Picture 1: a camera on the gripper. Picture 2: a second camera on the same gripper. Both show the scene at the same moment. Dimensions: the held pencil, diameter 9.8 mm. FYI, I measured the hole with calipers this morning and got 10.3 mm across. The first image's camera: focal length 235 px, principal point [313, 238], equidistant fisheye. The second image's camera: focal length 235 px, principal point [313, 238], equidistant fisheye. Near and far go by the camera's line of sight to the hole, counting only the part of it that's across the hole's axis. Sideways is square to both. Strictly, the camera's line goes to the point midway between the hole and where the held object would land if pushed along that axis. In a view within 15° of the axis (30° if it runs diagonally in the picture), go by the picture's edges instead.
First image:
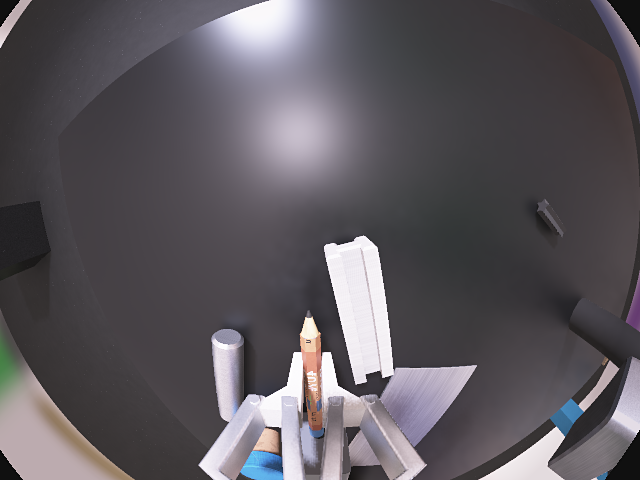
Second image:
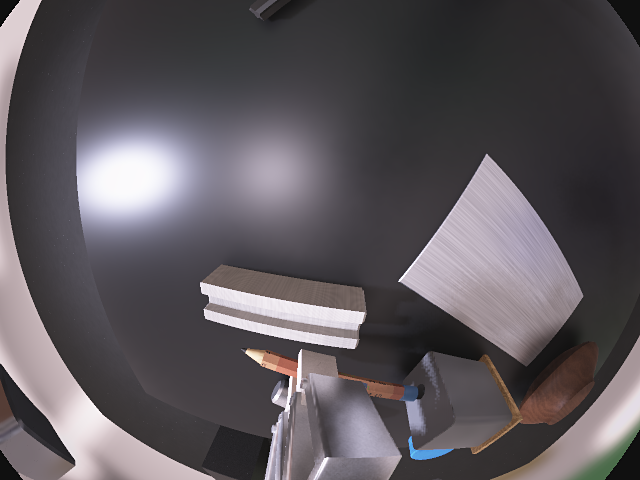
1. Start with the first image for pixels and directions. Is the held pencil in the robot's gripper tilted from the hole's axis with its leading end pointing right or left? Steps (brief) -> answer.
Leading end at [316, 432]
50 mm back along its center line: [313, 390]
If it were straight, that would be at [317, 390]
The difference has a component of 4.0 px left
At about 1.77 px/mm, that's 4.0 / 1.77 = 2.3 mm
Its back end leans asin(2.3 / 50) = 3° that way, so its leading end points right
=> Right
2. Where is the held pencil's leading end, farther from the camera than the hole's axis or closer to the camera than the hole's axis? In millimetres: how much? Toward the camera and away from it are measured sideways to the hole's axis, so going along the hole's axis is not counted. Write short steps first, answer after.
The first image: leading end at [316, 432], hole at [318, 433]
The second image: leading end at [414, 394], hole at [419, 391]
Let g be the gap along the axis, d the offset away from the first image's camera, and s the offset to the right in the first image
s ≈ -1.4 mm
In the first image it looks 0.4 mm out along the axis: 0.51 g + 0.86 d + 0.01 s = 0.4
In the second image it looks 2.6 mm out along the axis: 0.81 g + 0.37 d - 0.45 s = 2.6
Solving: g = 3.0 mm, d = -1.3 mm
=> Closer, 1.3 mm
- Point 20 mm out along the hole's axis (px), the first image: [319, 419]
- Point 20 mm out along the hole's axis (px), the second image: [392, 387]
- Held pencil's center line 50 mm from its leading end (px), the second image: [337, 380]
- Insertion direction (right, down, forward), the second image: [0.93, 0.36, -0.01]
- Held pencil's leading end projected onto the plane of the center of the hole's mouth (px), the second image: [418, 394]
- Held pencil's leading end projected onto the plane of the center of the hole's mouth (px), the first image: [316, 434]
